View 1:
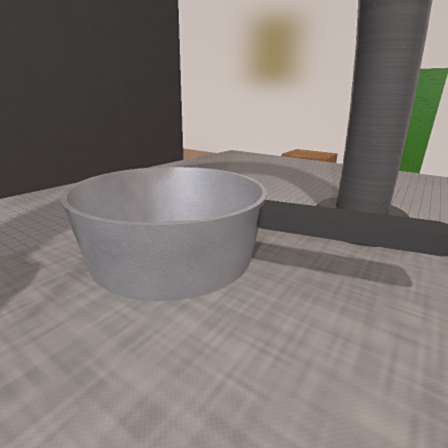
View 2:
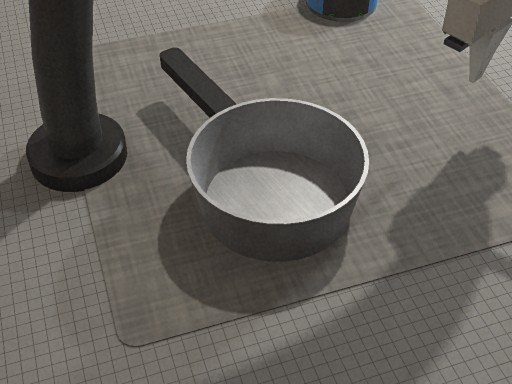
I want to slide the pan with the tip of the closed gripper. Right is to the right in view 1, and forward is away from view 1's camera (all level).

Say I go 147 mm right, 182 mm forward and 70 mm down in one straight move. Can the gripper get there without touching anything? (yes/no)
no
